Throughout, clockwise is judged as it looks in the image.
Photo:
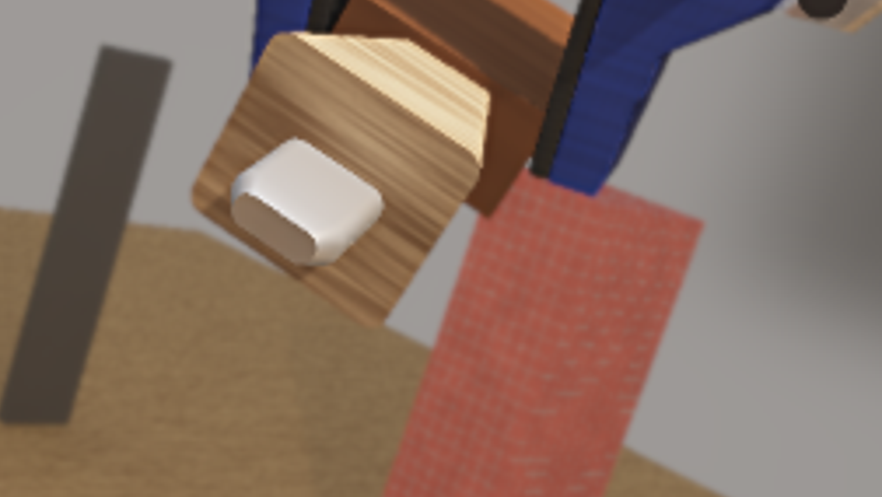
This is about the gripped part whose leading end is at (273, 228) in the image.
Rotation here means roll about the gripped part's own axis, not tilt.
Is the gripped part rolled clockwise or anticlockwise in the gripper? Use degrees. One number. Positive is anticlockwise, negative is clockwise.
-16

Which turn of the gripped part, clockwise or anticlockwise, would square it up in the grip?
anticlockwise
